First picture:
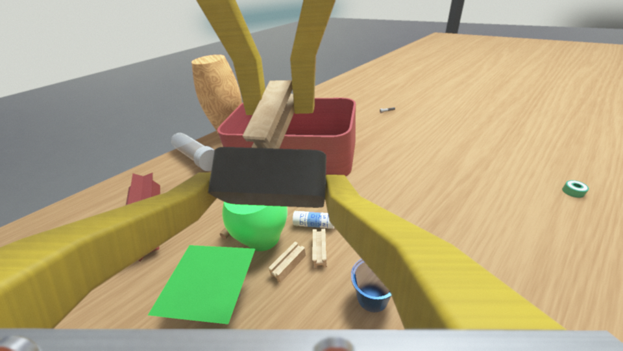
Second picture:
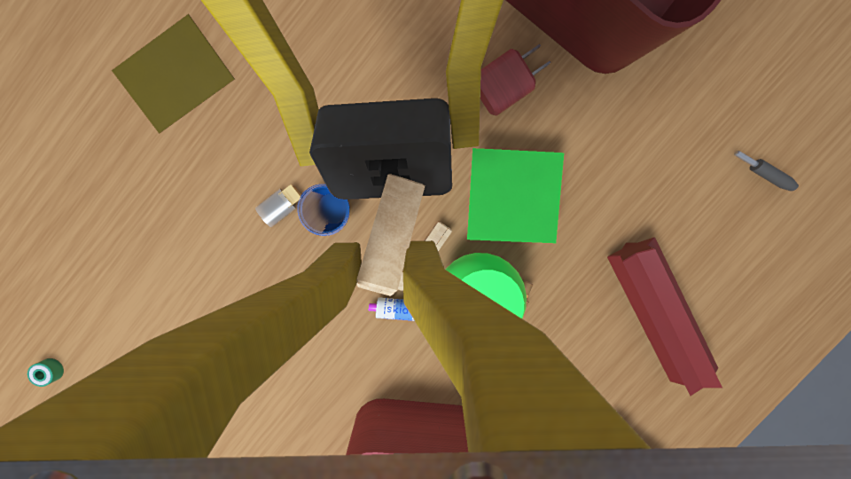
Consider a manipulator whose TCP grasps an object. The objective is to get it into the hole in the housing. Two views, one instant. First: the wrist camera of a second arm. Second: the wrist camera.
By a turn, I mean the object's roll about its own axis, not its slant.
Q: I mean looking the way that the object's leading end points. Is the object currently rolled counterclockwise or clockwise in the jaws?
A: Clockwise
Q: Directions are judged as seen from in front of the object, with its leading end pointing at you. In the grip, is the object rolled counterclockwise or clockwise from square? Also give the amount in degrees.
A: 12.0° counterclockwise
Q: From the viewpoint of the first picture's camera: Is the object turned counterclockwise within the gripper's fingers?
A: Yes
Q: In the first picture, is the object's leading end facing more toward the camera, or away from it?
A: Toward
